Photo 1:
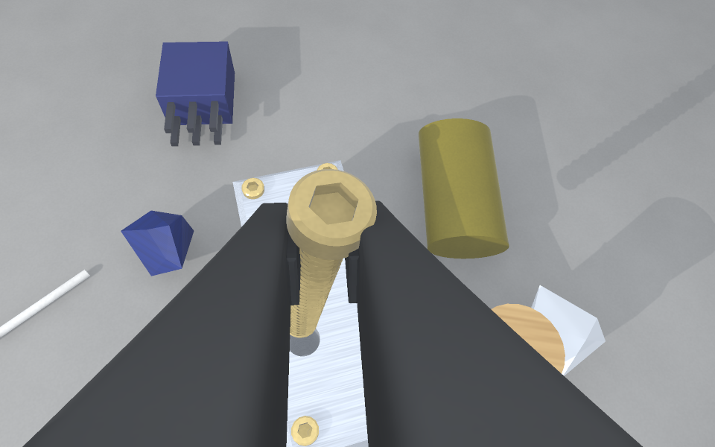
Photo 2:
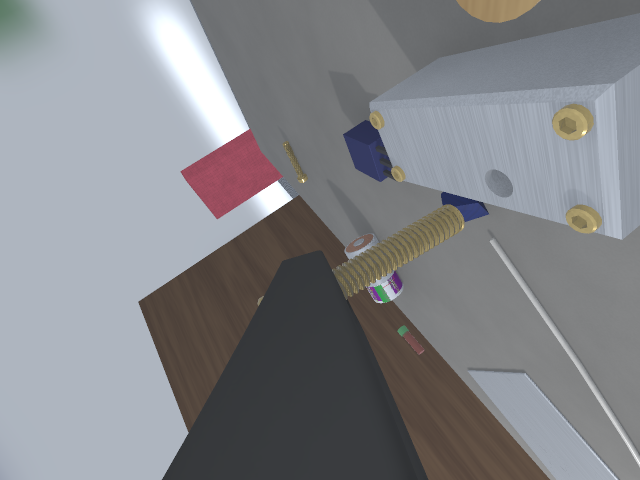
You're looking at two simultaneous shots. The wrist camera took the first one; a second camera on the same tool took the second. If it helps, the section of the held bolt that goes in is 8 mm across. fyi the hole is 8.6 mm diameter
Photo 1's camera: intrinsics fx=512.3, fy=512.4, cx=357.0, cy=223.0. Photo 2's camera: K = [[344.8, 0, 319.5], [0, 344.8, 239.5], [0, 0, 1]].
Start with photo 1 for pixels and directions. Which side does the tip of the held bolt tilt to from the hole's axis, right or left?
Left
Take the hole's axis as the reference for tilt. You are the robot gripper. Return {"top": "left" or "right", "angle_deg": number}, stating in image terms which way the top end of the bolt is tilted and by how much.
{"top": "right", "angle_deg": 7.9}
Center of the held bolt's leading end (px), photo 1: [299, 321]
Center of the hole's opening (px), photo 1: [303, 339]
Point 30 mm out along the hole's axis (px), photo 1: [296, 299]
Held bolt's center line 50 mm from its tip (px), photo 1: [331, 212]
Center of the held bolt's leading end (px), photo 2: [453, 217]
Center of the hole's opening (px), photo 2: [498, 183]
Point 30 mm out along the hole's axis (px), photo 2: [409, 249]
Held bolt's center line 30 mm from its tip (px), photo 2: [355, 274]
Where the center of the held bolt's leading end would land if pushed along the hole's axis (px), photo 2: [499, 183]
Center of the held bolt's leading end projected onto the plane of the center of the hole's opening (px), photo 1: [303, 340]
